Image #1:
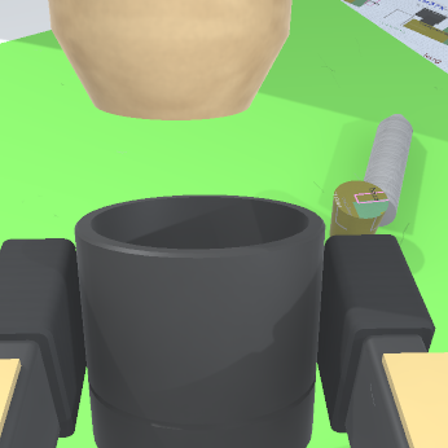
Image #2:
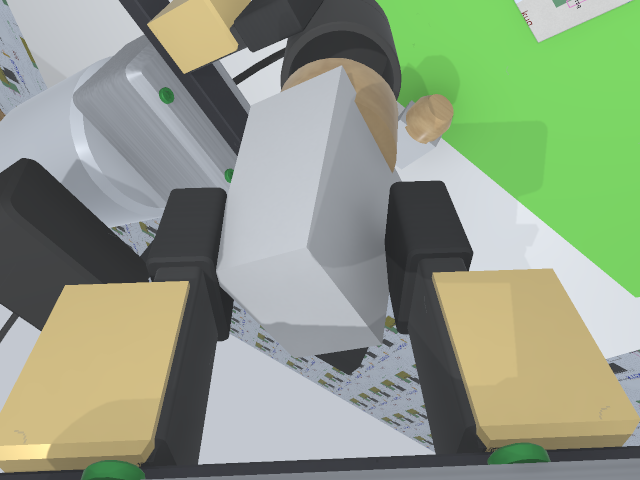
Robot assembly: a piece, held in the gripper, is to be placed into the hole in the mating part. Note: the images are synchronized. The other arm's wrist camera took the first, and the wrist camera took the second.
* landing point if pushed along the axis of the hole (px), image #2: (340, 71)
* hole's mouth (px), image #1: (200, 218)
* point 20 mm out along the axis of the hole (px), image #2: (341, 120)
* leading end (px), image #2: (340, 96)
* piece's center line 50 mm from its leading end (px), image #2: (311, 246)
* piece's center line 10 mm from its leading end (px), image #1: (171, 16)
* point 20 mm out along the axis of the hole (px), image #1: (197, 58)
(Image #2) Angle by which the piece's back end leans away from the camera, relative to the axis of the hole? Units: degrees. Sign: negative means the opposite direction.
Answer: 5
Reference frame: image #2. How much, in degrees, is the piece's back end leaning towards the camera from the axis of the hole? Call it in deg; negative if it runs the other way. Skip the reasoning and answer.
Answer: -5
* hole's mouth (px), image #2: (340, 85)
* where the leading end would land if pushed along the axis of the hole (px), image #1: (175, 216)
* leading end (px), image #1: (172, 102)
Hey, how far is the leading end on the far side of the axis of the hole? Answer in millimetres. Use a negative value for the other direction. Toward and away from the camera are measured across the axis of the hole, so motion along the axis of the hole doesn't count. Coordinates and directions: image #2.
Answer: -4
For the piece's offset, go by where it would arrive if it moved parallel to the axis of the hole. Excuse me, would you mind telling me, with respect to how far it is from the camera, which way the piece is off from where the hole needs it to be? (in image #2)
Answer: Too near the camera
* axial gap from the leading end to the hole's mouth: 15 mm
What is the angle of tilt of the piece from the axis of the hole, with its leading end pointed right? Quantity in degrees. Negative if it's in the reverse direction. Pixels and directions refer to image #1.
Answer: -1
